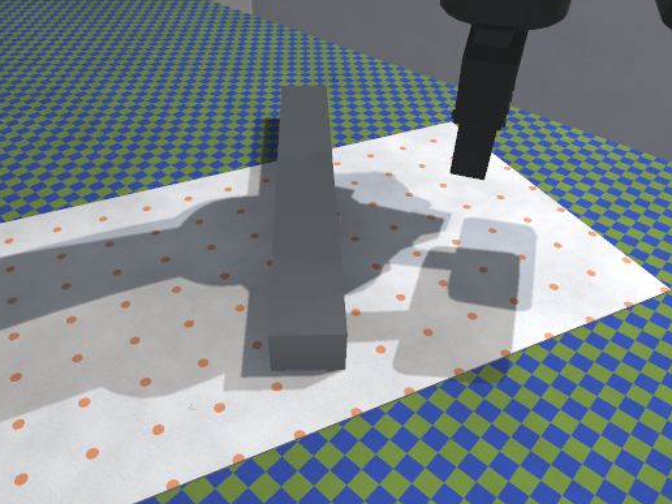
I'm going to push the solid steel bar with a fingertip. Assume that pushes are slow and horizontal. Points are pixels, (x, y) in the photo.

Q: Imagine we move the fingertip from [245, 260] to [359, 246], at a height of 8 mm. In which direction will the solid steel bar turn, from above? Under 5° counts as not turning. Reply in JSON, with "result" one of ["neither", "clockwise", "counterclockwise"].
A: {"result": "counterclockwise"}
